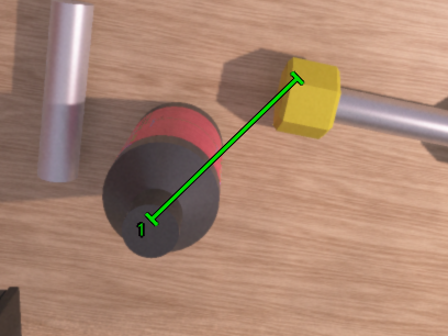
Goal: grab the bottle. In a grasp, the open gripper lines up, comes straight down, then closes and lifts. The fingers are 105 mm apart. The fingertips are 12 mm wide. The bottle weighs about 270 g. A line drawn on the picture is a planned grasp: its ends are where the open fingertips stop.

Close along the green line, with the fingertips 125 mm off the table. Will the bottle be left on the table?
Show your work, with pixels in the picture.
Open fingertips: (151, 219) and (297, 78)
Way in: a finger hits the bottle at (152, 245).
Answer: Yes
